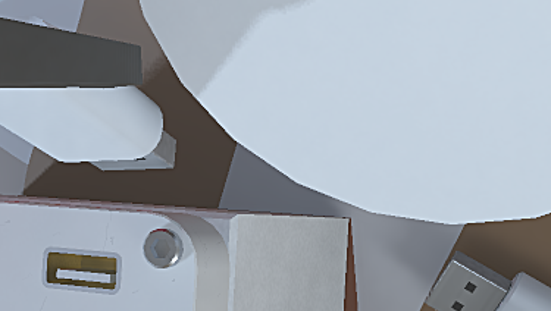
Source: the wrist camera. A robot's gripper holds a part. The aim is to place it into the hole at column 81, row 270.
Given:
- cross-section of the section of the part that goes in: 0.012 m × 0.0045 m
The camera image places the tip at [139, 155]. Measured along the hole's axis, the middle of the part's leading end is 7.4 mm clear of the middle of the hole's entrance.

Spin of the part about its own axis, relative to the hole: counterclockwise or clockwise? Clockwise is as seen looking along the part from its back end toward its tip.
counterclockwise

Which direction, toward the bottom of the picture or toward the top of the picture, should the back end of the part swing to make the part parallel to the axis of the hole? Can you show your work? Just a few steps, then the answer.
Tip at [139, 155]
20 mm back along its center line: [79, 113]
If it were straight, that would be at [78, 147]
The difference has a component of 34.4 px toward the top of the picture
At about 7.22 px/mm, that's 34.4 / 7.22 = 4.8 mm
Its back end leans asin(4.8 / 20) = 14° that way, so its tip points toward the bottom of the picture
=> down

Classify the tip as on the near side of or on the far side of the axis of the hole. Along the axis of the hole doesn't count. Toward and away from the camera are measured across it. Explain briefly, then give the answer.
Tip at [139, 155], hole at [81, 270]
Gap along the axis ≈ 7.4 mm
Pushed straight in, it lands at [159, 158]
Its miss has a component of 74.4 px to the near side
Scale that way ≈ 5.72 px/mm
Offset = 74.4 / 5.72 = 13.0 mm
=> near side
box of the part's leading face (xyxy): [102, 139, 176, 171]
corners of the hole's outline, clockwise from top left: [47, 251], [117, 257], [115, 289], [45, 282]
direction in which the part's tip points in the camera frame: [0.47, 0.30, 0.83]
